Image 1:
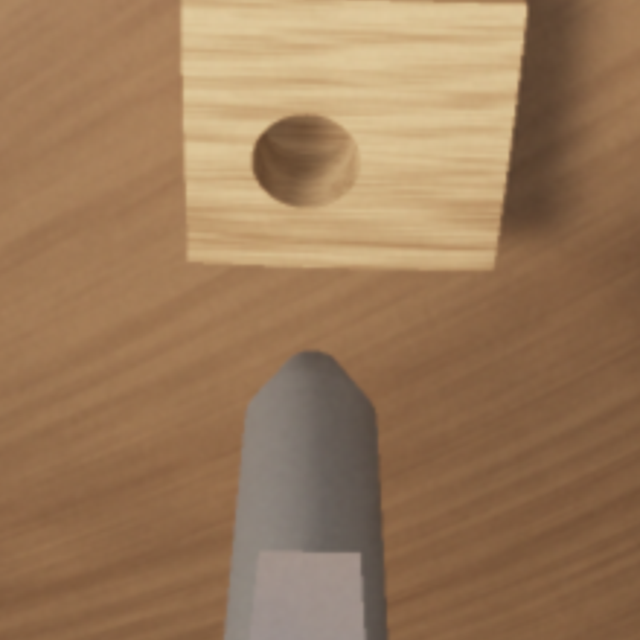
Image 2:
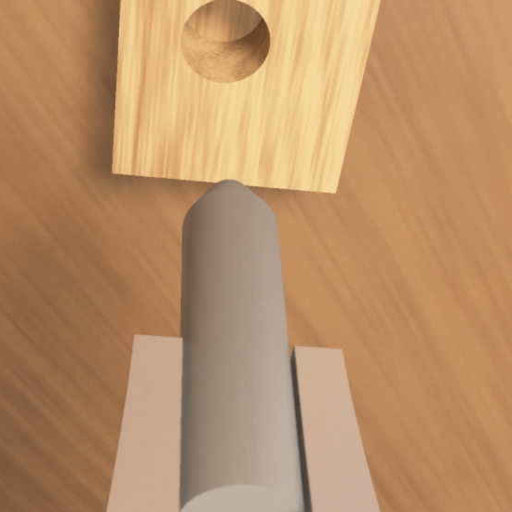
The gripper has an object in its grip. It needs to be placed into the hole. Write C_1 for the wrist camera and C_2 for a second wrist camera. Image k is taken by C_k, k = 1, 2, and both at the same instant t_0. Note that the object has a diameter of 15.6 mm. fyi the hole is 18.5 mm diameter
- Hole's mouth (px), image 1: (306, 162)
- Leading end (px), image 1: (312, 371)
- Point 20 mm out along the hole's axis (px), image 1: (303, 228)
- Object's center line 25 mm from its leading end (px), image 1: (308, 521)
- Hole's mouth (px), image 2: (225, 42)
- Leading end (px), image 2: (228, 196)
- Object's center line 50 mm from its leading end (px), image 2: (236, 411)
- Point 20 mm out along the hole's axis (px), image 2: (227, 91)
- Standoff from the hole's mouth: 52.3 mm
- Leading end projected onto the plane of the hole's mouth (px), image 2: (224, 50)
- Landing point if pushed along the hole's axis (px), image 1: (317, 163)
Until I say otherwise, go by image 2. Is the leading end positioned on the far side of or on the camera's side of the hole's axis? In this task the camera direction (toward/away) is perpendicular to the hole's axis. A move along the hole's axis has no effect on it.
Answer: Far side
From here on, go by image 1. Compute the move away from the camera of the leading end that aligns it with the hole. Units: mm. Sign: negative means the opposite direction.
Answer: 0.0
